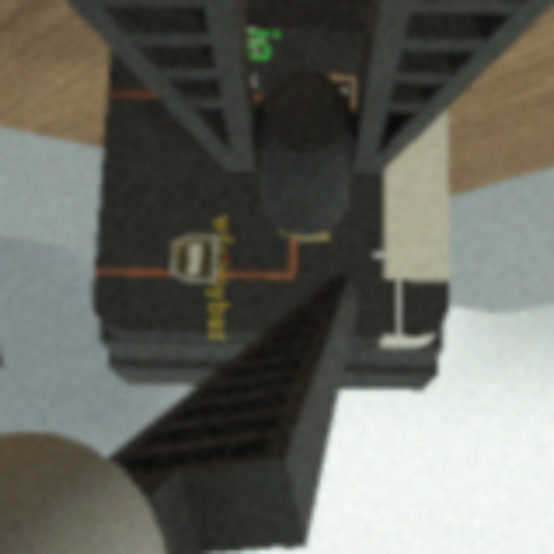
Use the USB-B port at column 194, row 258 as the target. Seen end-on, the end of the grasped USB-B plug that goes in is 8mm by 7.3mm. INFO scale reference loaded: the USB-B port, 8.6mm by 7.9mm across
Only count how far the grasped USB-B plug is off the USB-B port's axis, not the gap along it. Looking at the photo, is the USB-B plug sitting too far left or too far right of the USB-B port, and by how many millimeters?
Too far right, 23.4 mm

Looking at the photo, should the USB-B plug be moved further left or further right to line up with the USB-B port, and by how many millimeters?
Further left, 23.4 mm

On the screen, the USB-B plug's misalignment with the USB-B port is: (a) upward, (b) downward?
(b) downward

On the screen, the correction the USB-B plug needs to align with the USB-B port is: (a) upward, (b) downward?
(a) upward

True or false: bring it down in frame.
False
